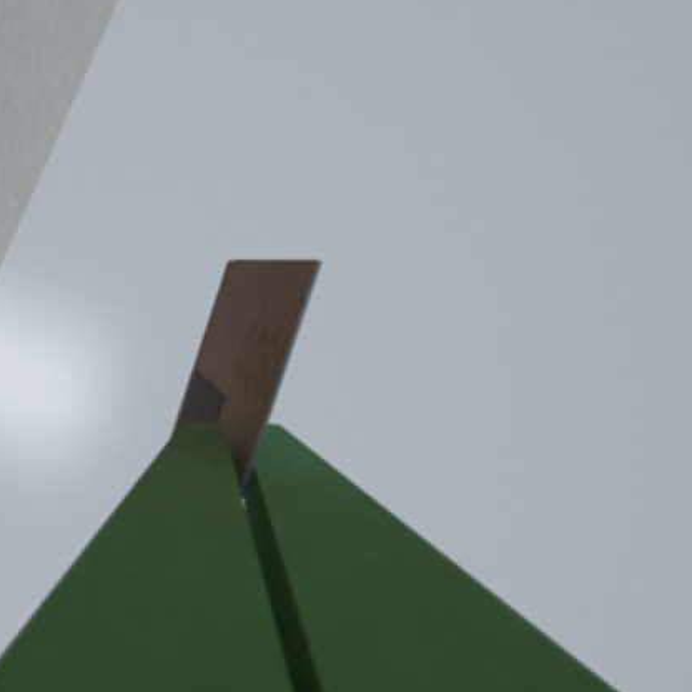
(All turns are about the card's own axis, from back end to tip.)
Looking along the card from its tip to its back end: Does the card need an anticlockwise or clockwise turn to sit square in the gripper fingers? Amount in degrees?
15° clockwise

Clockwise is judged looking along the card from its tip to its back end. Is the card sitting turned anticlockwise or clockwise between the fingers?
anticlockwise

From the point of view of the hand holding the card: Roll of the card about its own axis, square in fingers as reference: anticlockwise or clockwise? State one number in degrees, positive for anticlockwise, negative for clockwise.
-15
